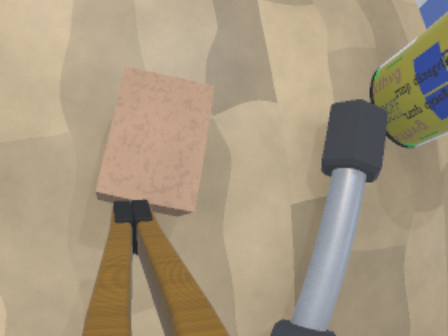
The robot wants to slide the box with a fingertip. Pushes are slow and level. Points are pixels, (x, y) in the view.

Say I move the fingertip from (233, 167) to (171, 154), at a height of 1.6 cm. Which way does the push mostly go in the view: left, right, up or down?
left

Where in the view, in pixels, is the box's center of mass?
(153, 146)

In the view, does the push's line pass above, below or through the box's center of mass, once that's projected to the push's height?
Through it

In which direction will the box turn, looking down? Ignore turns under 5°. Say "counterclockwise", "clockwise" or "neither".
neither
